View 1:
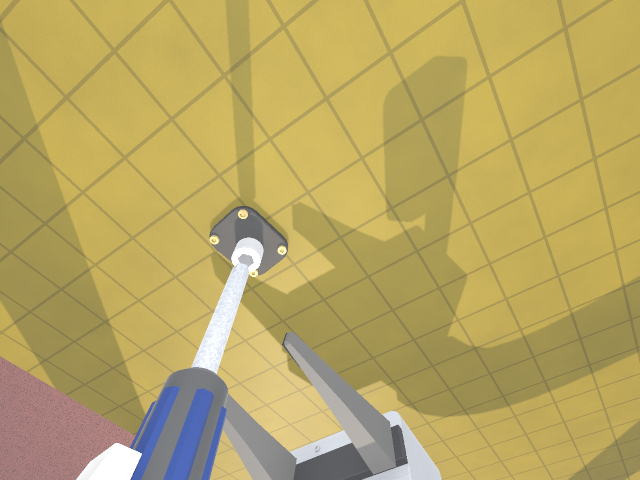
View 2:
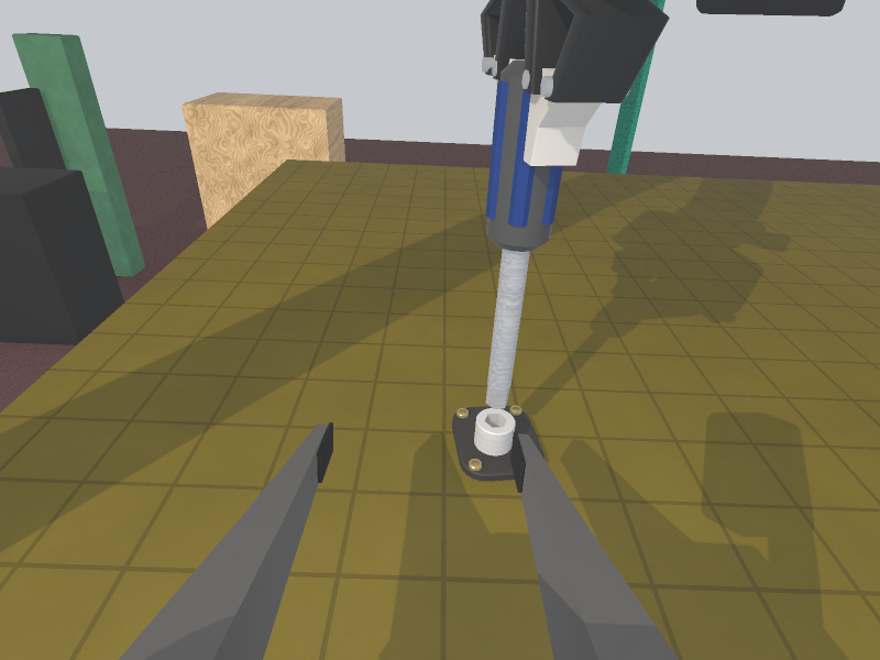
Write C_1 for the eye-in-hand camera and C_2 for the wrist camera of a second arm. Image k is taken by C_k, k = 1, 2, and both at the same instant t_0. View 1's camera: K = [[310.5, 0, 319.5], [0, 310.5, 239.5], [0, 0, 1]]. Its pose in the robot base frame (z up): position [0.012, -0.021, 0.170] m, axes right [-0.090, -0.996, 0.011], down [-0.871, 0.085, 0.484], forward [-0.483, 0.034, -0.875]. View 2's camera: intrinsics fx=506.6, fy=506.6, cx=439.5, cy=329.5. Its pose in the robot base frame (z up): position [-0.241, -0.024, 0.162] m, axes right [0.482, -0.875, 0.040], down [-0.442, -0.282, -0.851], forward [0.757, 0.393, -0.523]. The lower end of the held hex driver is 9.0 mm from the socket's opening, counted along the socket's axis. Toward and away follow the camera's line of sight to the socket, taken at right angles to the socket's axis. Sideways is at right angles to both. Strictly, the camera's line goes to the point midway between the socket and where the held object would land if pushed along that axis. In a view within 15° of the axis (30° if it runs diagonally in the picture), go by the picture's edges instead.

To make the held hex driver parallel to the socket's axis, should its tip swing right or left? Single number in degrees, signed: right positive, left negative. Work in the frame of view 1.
0.0
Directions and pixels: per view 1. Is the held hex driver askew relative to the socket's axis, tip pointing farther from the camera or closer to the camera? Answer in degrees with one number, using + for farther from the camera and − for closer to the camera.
0.0
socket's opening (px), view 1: (245,260)
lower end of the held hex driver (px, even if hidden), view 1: (241,269)
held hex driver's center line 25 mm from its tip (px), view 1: (230,298)
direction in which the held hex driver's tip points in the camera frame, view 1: [-0.01, -0.48, 0.87]
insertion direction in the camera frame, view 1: [-0.01, -0.48, 0.87]
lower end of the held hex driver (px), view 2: (496,403)
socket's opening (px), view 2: (495,420)
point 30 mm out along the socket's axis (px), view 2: (503,362)
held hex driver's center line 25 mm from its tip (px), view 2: (502,353)
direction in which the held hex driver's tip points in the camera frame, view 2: [-0.04, 0.85, 0.52]
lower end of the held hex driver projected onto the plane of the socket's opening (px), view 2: (494,419)
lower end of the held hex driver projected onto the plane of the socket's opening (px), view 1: (244,260)
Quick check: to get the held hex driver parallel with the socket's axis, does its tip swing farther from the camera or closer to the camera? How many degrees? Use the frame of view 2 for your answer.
0.0°
